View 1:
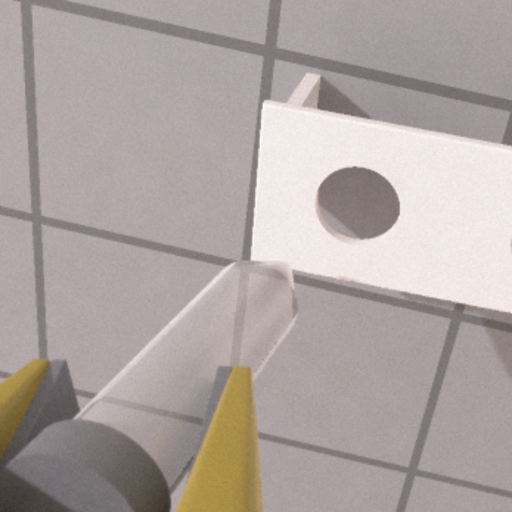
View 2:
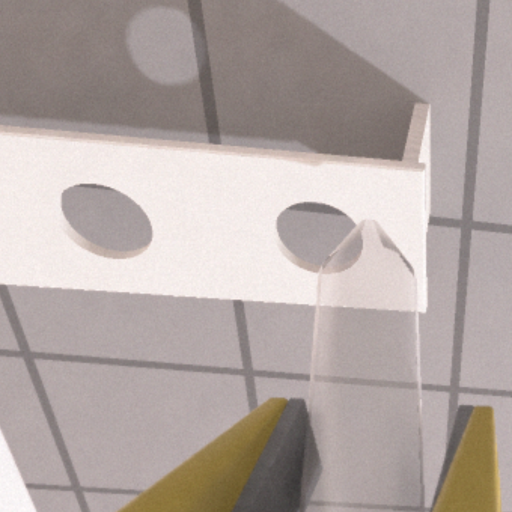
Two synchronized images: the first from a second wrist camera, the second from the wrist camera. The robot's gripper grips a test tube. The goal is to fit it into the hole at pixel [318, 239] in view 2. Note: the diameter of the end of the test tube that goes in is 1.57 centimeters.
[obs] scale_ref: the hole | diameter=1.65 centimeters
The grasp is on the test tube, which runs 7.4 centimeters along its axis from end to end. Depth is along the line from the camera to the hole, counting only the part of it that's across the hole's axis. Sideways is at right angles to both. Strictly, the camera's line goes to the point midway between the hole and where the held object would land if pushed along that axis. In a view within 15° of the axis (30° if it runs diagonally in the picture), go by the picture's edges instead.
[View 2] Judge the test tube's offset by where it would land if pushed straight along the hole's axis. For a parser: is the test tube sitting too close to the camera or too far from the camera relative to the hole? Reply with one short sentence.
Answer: It is too close to the camera.
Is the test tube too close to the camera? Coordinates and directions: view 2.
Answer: Yes.
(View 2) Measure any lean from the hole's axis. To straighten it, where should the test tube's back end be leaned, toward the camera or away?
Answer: It should be leaned toward the camera.
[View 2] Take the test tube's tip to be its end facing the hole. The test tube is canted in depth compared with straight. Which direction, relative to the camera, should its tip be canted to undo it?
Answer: Away from the camera
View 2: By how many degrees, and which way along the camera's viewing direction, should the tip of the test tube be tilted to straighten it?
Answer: 2° away from the camera
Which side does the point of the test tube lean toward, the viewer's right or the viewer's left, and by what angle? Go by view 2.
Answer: The viewer's left, 8°
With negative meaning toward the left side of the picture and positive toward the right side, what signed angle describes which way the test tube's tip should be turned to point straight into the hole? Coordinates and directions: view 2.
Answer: +8°
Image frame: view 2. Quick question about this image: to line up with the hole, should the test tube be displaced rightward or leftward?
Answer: It should be displaced leftward.
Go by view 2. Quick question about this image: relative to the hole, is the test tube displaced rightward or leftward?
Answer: It's displaced rightward.
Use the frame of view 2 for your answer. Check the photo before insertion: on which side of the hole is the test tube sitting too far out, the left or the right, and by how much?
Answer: The right, 7.9 mm
